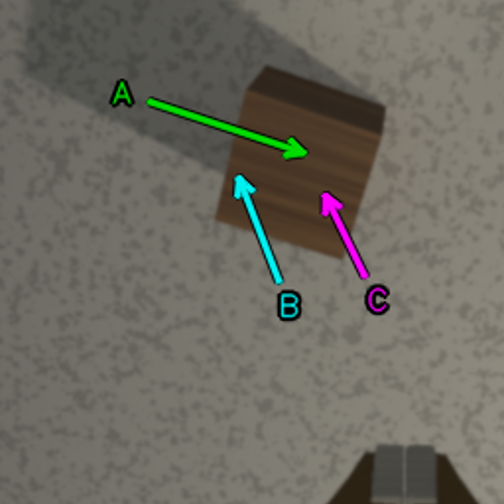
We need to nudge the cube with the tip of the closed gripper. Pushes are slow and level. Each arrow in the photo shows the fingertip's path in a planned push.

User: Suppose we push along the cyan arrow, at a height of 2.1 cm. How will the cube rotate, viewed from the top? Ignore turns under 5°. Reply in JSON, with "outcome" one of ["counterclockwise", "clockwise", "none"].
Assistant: {"outcome": "clockwise"}
